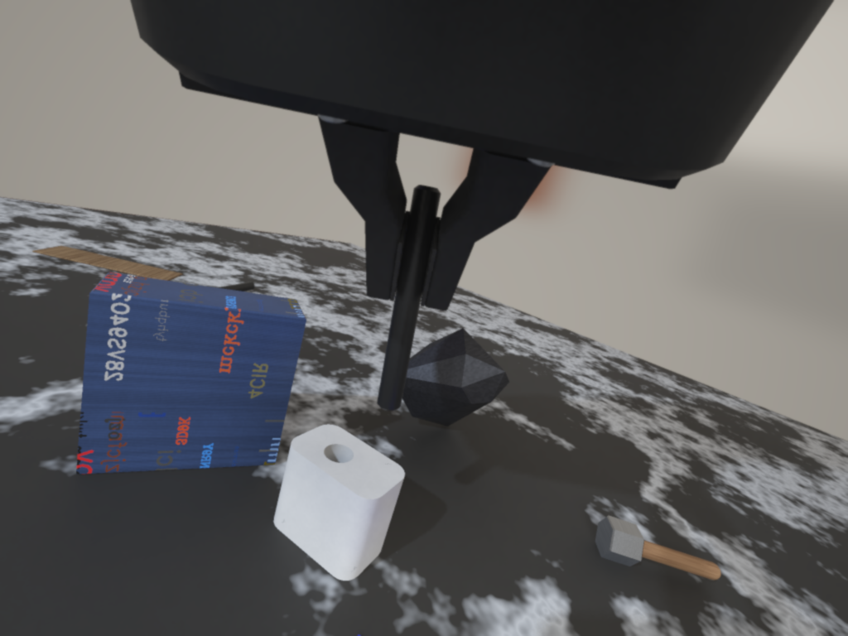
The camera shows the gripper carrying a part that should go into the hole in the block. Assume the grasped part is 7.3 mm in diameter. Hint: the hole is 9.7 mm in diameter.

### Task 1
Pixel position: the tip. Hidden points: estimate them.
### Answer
(388, 406)
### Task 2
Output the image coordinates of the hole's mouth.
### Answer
(338, 453)
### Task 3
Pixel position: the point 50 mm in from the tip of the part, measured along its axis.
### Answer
(418, 242)
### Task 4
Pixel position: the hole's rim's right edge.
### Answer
(353, 456)
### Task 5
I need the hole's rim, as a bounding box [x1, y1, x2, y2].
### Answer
[323, 444, 353, 462]
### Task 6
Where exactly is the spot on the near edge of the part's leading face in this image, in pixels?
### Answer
(387, 411)
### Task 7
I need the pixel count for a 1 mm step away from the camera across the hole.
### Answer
1.9
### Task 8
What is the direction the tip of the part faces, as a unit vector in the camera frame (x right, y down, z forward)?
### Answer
[-0.19, 0.95, 0.27]
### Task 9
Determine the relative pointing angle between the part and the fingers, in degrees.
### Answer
27.4°
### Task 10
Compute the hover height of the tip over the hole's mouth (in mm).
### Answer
22.2 mm
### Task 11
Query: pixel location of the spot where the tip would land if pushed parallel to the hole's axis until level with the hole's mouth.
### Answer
(370, 468)
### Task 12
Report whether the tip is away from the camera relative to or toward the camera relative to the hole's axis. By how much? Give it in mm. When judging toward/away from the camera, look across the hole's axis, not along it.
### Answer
toward, 3.7 mm
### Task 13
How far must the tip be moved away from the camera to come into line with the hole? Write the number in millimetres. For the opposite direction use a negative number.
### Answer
3.7
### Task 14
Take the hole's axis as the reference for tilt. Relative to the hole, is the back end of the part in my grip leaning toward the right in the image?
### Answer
No
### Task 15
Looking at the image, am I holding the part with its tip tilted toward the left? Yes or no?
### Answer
No
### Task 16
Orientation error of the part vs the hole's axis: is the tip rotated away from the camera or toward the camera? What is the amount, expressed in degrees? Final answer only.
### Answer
away, 0.7°
